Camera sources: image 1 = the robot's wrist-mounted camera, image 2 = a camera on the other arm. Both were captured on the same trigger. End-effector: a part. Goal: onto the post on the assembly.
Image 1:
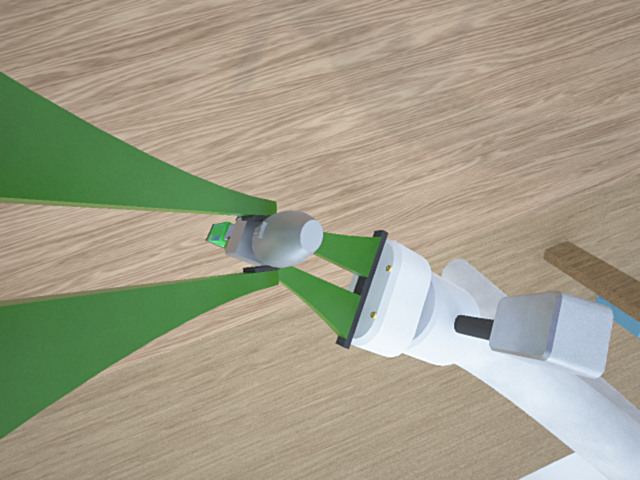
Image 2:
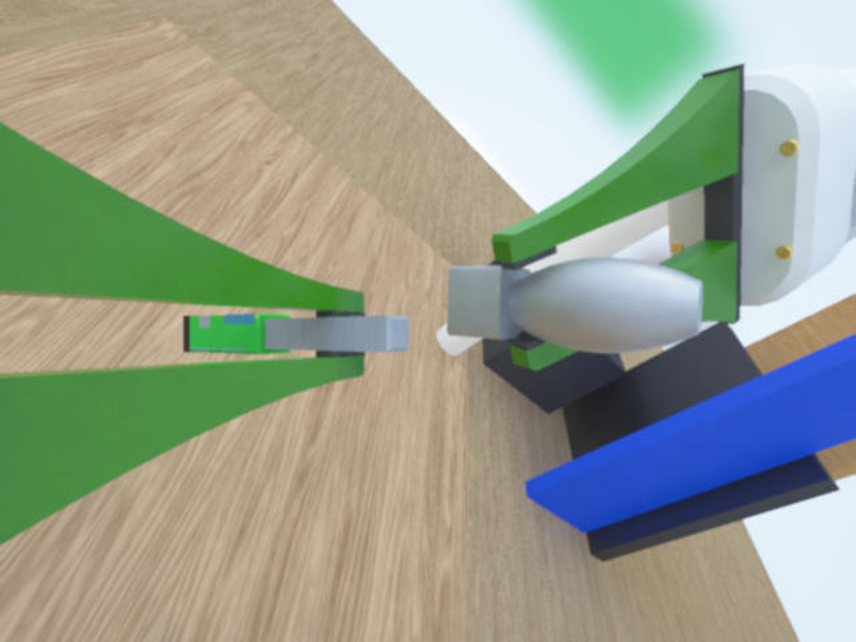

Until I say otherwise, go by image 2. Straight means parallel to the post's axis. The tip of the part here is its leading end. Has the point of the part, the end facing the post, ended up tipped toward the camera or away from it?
Away from it

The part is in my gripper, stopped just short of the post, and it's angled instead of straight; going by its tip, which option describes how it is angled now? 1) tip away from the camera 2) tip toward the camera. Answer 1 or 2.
1

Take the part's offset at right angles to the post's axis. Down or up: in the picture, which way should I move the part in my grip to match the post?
down

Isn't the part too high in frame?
Yes

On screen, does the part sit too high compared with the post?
Yes

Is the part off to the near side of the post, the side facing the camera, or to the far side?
far

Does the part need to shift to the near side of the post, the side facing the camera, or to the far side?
near

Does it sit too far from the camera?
Yes.

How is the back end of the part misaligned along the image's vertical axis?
Tilted down

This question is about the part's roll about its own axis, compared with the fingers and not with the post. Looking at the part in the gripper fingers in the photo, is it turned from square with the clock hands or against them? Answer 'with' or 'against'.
with

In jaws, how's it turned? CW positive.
+23°

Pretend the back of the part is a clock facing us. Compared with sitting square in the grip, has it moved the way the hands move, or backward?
It has moved the way the hands move, 23°.
